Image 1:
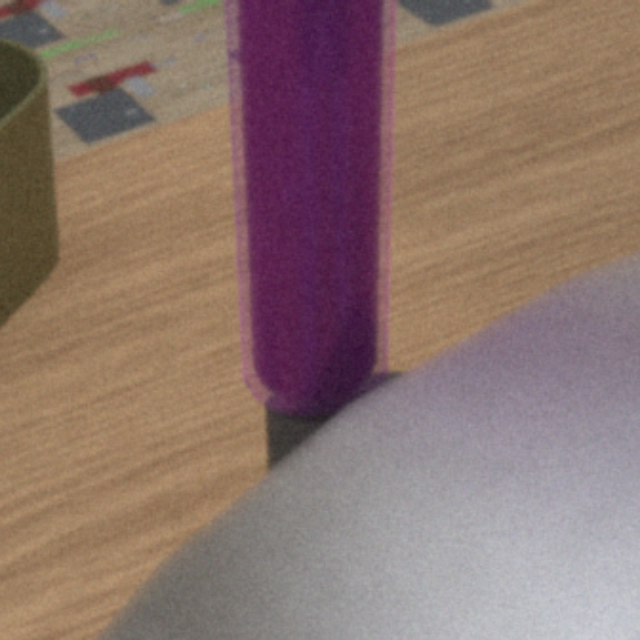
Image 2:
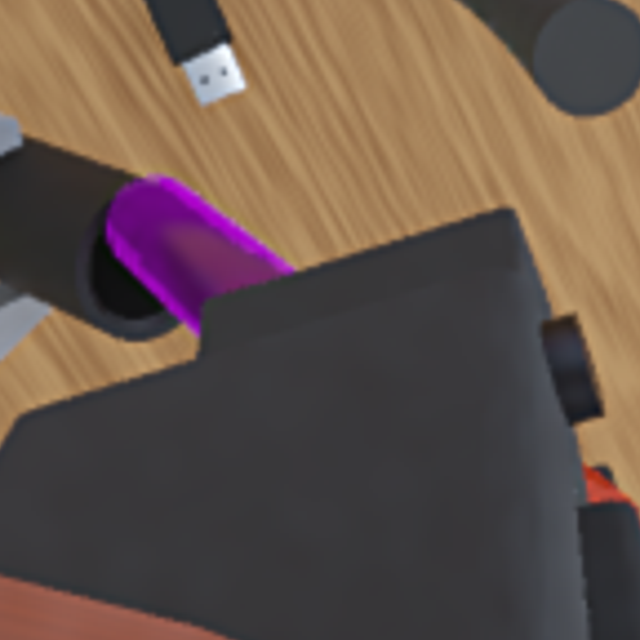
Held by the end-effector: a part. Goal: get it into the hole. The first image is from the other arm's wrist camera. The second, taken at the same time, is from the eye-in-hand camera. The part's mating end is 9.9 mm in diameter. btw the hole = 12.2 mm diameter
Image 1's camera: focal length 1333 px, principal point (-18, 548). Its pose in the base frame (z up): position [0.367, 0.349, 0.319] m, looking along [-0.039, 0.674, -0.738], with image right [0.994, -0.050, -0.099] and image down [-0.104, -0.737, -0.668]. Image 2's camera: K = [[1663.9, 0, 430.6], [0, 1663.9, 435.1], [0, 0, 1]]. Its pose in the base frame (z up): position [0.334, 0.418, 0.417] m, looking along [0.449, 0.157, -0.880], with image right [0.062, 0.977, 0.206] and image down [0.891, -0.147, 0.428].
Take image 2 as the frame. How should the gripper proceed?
Swing the part's tail end 7 degrees toward the top of the picture and 15 degrees away from the viewer, pivoting on its tip. Move the part 4.2 mm toward the bottom of the picture and 2.2 mm away from the viewer. Then slide it straight in.
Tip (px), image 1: (314, 382)
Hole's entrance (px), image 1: (384, 396)
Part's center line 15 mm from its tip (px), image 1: (311, 178)
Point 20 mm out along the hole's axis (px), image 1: (379, 99)
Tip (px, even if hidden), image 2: (152, 222)
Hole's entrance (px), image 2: (146, 264)
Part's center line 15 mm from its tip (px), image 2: (195, 260)
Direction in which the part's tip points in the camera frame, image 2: [-0.41, -0.34, 0.85]
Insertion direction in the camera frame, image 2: [-0.66, -0.30, 0.69]
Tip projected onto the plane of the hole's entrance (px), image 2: (145, 219)
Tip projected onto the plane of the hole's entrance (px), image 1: (315, 402)
